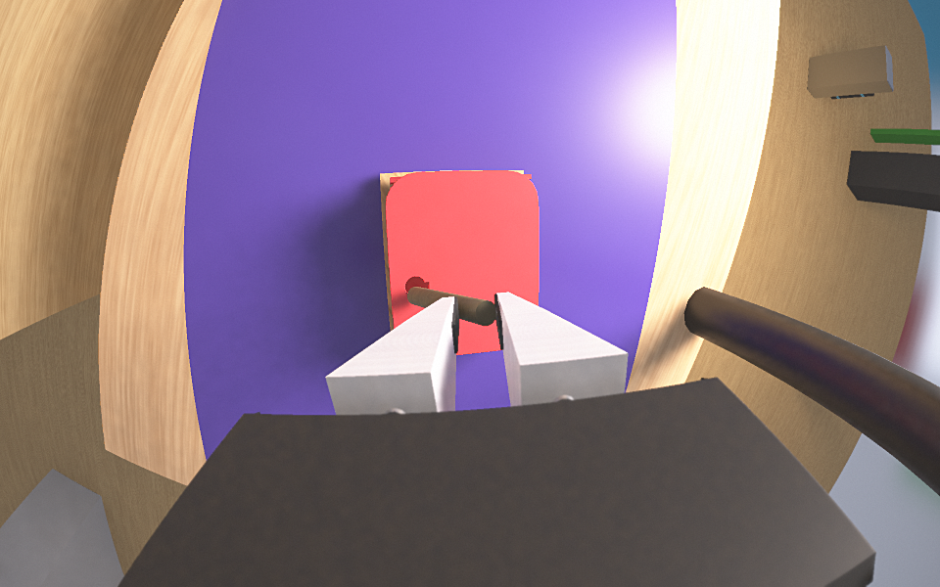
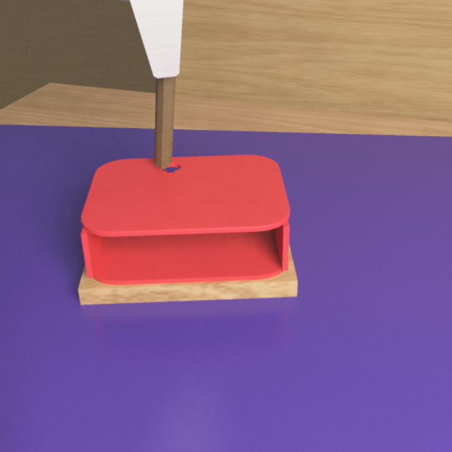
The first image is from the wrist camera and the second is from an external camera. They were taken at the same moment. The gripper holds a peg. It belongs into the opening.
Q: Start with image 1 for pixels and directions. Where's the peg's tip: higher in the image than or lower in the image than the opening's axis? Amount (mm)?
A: 4 mm lower

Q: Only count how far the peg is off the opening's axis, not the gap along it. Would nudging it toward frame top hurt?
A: No

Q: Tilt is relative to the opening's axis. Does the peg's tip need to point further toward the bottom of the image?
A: No

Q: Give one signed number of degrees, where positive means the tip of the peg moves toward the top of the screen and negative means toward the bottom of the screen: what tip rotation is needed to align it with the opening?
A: 6.5
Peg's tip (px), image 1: (415, 295)
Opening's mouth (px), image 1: (415, 286)
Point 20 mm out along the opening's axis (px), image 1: (418, 295)
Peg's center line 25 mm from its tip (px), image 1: (434, 300)
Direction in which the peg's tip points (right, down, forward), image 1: [-0.50, -0.09, 0.86]
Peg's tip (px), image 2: (163, 161)
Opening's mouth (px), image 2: (170, 166)
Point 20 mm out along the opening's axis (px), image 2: (168, 135)
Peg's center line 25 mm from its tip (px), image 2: (164, 128)
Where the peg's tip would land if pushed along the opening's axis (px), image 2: (163, 166)
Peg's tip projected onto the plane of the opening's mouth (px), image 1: (415, 294)

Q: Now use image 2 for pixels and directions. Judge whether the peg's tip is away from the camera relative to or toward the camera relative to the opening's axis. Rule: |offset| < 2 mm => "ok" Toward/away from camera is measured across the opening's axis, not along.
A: ok

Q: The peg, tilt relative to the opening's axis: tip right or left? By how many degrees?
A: 4.7° left

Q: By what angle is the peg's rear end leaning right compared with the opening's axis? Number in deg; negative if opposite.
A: 4.7
